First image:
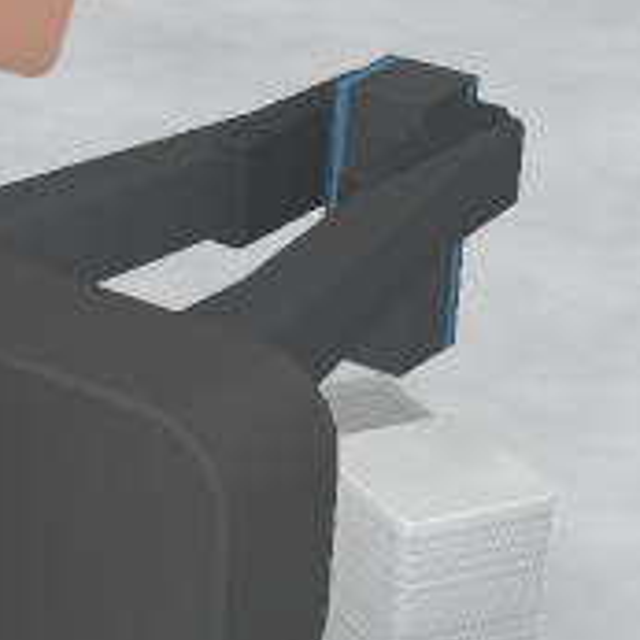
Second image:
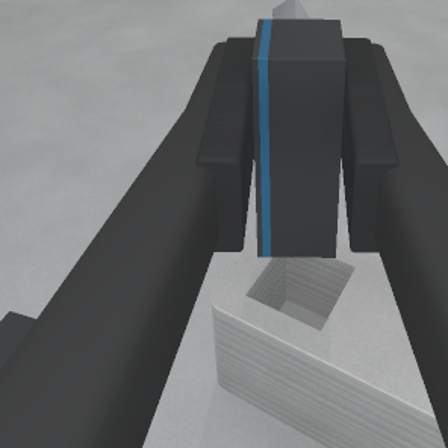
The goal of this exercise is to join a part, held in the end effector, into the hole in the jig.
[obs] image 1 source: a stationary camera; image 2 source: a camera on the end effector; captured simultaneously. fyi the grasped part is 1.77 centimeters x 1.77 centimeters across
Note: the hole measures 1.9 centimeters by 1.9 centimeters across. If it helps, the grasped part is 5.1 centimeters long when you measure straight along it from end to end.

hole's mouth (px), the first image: [361, 403]
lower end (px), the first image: [384, 348]
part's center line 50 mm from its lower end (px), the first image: [405, 86]
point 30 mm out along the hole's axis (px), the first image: [372, 250]
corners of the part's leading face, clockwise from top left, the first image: [314, 351], [369, 318], [454, 345], [399, 379]
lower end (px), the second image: [297, 229]
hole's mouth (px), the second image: [302, 280]
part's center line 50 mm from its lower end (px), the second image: [299, 43]
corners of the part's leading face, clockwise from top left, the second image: [262, 202], [332, 203], [335, 258], [257, 258]
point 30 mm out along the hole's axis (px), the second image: [303, 179]
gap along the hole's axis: 7.5 mm
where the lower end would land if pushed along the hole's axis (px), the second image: [296, 251]
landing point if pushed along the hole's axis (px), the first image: [381, 385]
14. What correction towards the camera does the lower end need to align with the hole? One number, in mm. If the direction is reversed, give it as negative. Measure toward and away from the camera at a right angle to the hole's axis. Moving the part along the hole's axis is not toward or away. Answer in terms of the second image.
8.5
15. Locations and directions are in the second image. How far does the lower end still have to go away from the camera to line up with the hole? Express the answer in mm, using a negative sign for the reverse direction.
-8.5
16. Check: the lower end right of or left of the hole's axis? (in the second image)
left
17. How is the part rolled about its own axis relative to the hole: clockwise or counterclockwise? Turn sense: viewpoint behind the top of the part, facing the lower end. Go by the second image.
counterclockwise
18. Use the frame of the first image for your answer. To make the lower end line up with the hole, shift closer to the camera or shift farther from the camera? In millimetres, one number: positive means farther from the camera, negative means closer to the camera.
-8.0
